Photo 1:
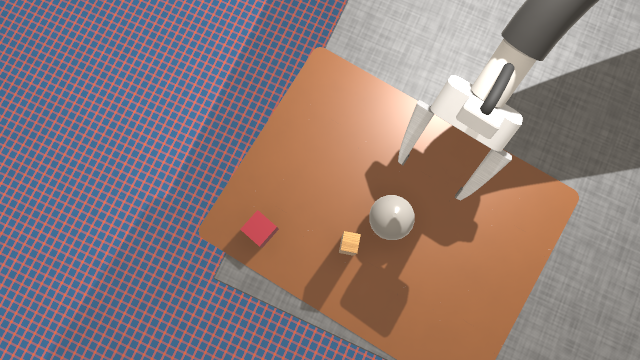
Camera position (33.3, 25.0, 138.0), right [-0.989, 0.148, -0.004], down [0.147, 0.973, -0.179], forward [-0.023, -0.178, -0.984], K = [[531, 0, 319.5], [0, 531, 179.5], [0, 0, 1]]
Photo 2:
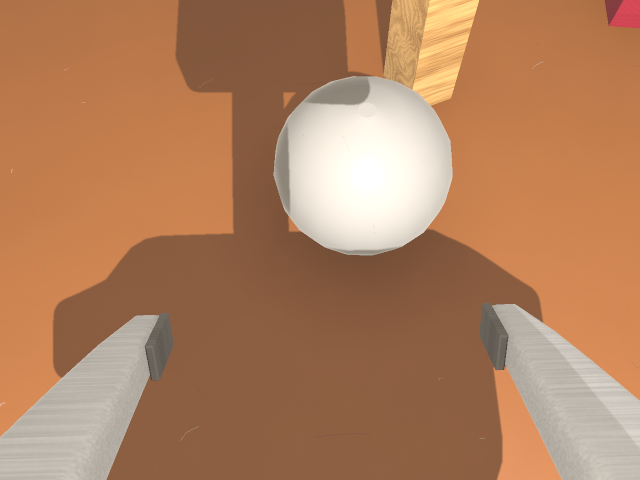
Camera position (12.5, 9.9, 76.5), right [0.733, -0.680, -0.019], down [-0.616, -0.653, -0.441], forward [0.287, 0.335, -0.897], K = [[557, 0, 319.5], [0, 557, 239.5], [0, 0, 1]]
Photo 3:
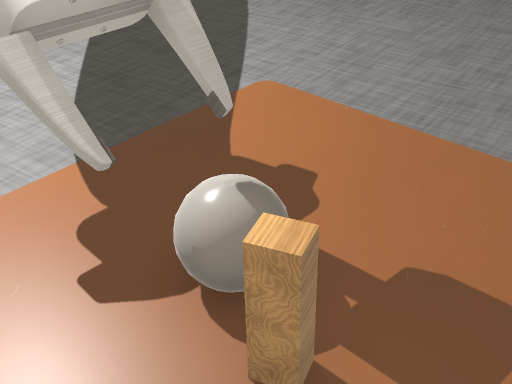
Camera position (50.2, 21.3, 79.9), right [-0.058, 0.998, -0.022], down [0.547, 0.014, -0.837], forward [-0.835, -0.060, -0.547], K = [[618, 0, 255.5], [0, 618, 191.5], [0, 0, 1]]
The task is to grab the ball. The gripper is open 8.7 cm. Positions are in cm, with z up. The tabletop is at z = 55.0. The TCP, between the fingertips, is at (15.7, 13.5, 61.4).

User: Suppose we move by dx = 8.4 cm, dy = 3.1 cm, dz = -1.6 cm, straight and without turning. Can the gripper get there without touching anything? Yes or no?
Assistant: No

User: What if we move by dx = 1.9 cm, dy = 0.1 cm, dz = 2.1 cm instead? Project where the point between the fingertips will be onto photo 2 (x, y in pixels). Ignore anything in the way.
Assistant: (376, 247)

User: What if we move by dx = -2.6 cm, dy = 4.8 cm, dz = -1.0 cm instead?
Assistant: (161, 280)

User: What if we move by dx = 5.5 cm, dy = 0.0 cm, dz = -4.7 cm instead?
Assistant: (431, 267)

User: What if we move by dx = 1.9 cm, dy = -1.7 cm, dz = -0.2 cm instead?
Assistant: (416, 325)

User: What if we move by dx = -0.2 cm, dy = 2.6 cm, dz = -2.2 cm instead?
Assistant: (266, 292)

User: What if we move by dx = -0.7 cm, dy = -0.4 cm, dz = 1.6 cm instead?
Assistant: (316, 335)
